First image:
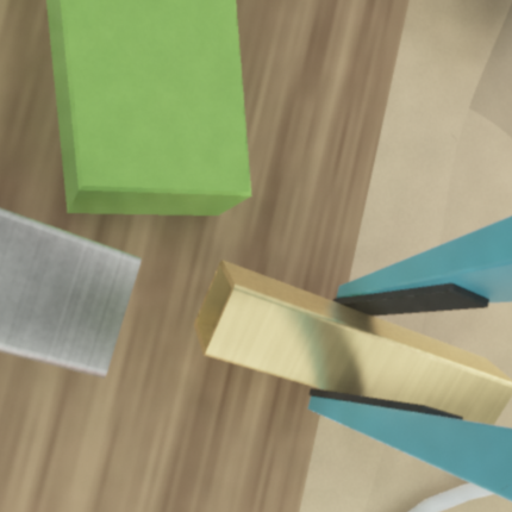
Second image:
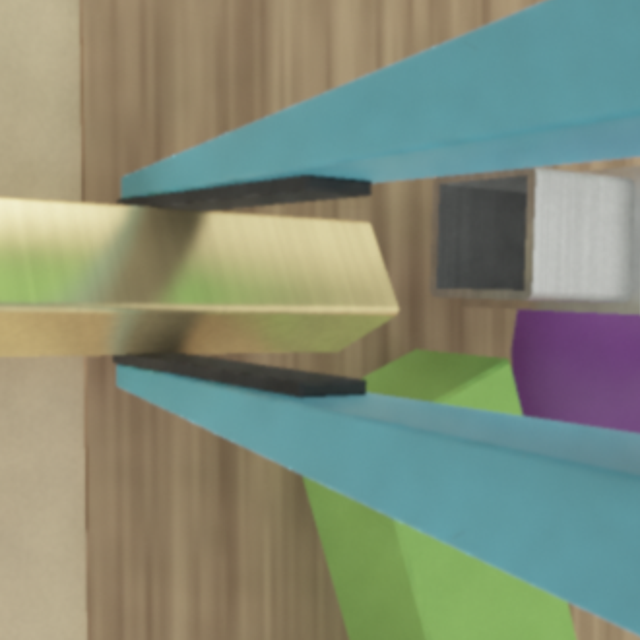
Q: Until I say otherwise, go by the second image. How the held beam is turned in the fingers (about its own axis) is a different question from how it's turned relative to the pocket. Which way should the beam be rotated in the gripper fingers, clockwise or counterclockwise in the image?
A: Clockwise
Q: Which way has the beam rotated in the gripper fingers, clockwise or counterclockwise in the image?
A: Counterclockwise
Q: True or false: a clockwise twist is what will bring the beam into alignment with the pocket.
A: True
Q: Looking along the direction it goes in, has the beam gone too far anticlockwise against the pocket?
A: Yes
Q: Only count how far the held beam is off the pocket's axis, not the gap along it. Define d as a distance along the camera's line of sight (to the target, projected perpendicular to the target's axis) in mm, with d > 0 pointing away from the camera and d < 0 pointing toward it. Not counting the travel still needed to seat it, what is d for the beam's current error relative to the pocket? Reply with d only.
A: 8
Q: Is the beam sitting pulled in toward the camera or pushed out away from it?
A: Pushed out away from the camera, 8 mm.
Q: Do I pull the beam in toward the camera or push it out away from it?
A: Pull it in toward the camera, 8 mm.
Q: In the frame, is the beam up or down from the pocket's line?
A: It's down from the line in the frame.
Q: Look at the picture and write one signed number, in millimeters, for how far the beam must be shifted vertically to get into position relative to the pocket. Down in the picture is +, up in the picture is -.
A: -9 mm
